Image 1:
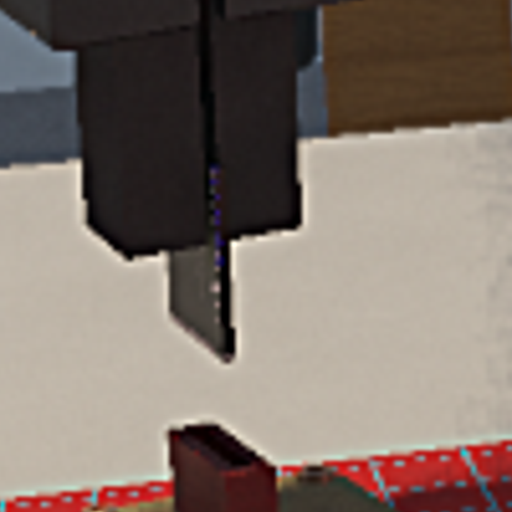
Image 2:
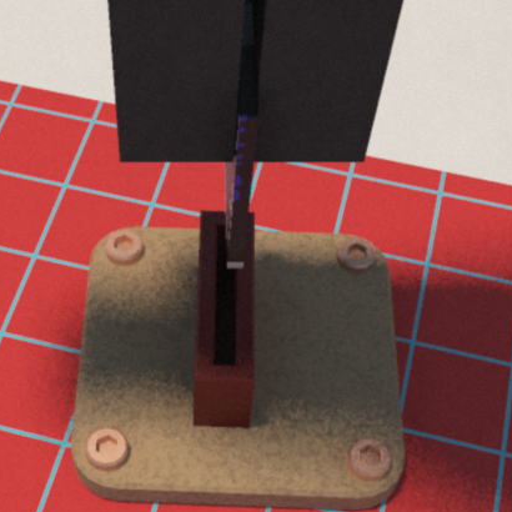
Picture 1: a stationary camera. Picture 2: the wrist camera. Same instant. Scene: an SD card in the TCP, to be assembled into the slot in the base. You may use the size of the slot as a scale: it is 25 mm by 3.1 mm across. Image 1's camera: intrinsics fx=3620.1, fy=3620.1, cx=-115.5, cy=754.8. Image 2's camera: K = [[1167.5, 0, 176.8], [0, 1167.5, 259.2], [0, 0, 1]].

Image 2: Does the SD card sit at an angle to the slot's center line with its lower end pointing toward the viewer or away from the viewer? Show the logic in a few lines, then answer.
If it were straight, the SD card would be seen about 39° from end-on
It's seen about 35° from end-on
Its upper end leans 39 - 35 = 4° toward the viewer, so its lower end points away from the viewer
Final answer: Away

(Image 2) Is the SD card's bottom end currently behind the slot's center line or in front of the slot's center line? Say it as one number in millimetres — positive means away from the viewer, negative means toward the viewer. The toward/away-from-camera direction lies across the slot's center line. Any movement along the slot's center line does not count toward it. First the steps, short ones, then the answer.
Image 2: lower end at (232,193), slot at (226,290)
Image 1: lower end at (202,341), slot at (219,446)
Let g be the gap along the axis, d the offset away from image 2's camera, and s the offset to the right in image 2
s ≈ 0.0 mm
In image 2 it looks 13.3 mm out along the axis: 0.57 g + 0.82 d = 13.3
In image 1 it looks 17.0 mm out along the axis: 0.96 g + 0.27 d + 0.07 s = 17.0
Solving: g = 16.3 mm, d = 4.9 mm
Final answer: 4.9

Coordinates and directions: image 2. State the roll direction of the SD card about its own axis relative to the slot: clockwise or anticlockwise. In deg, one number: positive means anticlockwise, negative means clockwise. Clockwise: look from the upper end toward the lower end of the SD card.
2

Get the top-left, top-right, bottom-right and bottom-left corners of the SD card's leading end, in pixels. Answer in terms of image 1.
(170,321), (182,319), (236,361), (223,364)

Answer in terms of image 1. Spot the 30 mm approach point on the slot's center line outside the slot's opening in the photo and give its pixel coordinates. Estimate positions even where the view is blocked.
(203,263)

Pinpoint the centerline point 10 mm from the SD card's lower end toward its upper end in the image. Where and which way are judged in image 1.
(199,281)

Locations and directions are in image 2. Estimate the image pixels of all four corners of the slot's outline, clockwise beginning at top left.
(217,222), (237,223), (235,363), (213,363)

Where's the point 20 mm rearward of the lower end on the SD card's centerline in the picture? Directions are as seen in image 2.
(240,101)

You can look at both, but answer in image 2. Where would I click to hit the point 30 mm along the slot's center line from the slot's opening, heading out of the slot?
(235,154)

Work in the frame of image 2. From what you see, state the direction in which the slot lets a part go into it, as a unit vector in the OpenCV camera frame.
[0.00, 0.59, 0.81]

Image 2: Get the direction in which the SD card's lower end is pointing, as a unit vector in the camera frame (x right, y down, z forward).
[-0.01, 0.52, 0.85]

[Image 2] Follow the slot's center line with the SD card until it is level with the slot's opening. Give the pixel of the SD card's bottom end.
(228,263)

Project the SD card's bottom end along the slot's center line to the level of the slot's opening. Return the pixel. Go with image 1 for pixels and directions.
(211,438)
